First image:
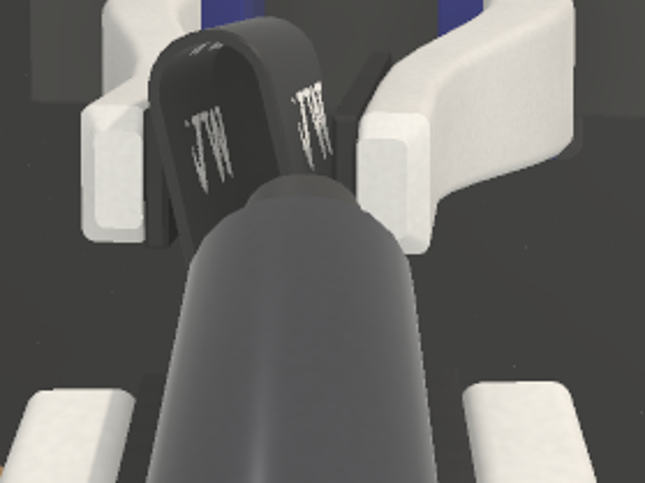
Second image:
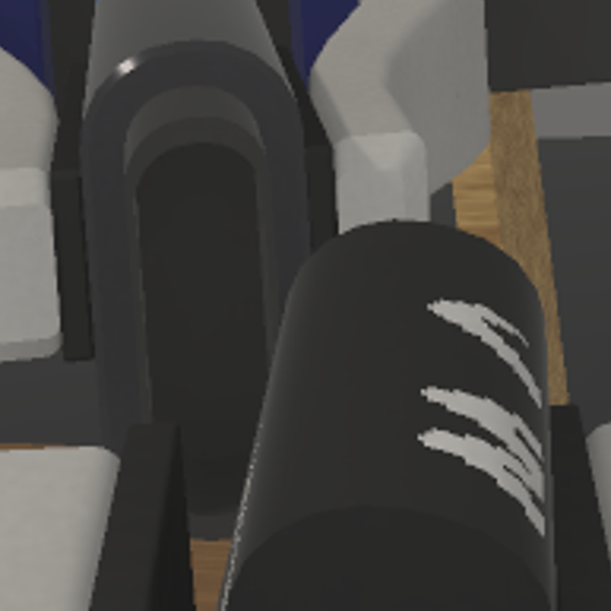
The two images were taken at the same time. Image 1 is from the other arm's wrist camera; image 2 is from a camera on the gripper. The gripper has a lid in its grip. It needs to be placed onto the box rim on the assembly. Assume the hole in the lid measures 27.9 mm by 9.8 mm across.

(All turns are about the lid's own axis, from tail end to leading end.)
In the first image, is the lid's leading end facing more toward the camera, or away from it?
Toward
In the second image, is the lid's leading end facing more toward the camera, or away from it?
Away
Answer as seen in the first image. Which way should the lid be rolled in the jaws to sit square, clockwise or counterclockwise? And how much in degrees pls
Clockwise, 14 degrees
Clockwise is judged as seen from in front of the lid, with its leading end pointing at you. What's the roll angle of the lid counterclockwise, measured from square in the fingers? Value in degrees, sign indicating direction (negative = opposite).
+14
